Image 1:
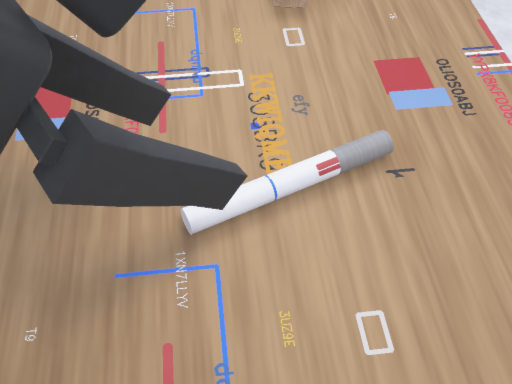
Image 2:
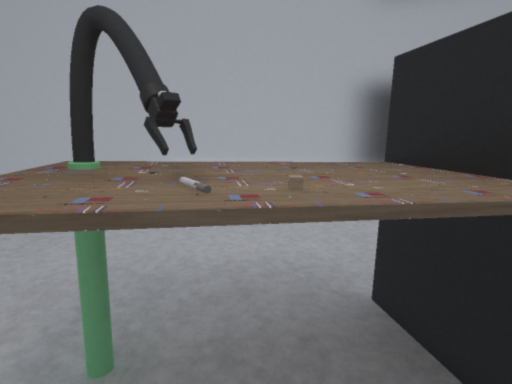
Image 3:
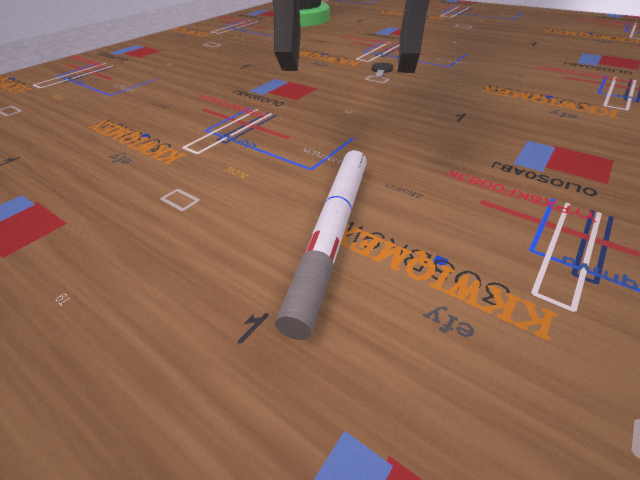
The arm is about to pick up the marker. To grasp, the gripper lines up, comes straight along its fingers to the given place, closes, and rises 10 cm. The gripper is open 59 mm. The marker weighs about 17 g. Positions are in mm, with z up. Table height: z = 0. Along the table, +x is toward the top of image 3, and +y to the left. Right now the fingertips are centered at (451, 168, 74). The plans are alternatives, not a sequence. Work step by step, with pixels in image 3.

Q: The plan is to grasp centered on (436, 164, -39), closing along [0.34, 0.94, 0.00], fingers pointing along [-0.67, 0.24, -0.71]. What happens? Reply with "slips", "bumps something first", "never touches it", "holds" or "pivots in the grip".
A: Open fingertips: (313, 222) and (389, 239)
Their height above the table: -39 mm
Way in: a finger hits the table at (422, 157).
Answer: bumps something first

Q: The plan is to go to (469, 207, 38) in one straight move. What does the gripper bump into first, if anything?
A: Path of the gripper's tip: (346, 62) to (286, 111)
Height above the table: 74 mm to 38 mm
Nothing is in the way.
Answer: Nothing
